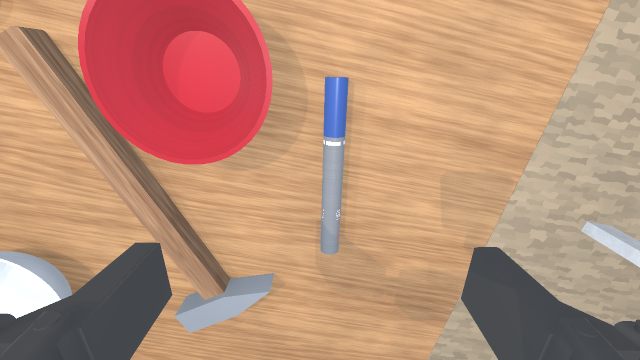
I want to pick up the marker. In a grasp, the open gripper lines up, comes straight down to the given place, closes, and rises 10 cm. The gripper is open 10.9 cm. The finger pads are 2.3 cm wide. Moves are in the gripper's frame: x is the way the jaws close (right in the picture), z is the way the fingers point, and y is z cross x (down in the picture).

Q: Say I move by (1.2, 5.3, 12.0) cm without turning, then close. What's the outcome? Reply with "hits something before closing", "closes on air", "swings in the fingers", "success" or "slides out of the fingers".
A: success

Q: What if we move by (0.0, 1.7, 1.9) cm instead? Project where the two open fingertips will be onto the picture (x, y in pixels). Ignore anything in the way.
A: (196, 272) and (437, 275)

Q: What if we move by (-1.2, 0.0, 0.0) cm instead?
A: (132, 269) and (433, 273)

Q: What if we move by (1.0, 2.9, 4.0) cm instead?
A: (233, 263) and (436, 266)

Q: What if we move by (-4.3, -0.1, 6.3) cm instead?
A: (147, 192) and (338, 195)

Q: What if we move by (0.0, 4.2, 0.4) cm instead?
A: (190, 341) and (441, 344)

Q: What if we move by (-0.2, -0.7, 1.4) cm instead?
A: (176, 232) and (447, 236)

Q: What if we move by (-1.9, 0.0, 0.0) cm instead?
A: (114, 269) and (415, 273)
